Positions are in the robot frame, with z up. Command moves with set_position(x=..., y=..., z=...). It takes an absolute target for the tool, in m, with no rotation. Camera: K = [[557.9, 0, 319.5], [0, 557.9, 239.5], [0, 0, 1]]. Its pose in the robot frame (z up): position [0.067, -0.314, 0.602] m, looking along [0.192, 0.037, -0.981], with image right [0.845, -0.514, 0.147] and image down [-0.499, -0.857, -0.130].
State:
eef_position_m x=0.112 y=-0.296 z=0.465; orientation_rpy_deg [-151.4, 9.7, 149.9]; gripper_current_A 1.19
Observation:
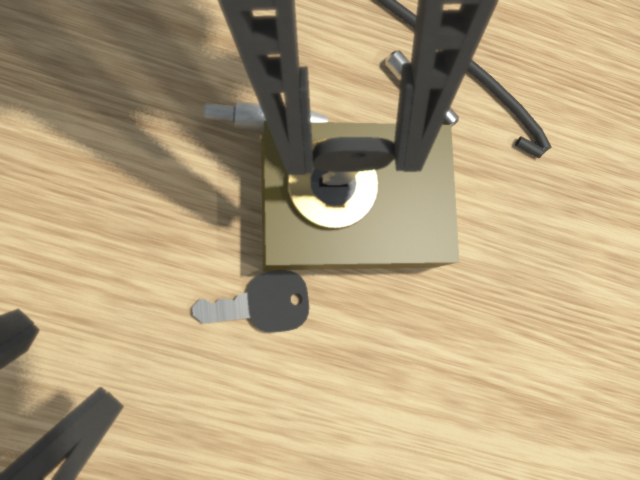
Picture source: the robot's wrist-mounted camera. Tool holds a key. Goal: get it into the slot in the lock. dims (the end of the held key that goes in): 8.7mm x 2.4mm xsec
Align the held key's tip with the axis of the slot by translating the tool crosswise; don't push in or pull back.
set_position(x=0.112, y=-0.296, z=0.465)
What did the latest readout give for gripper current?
1.19 A
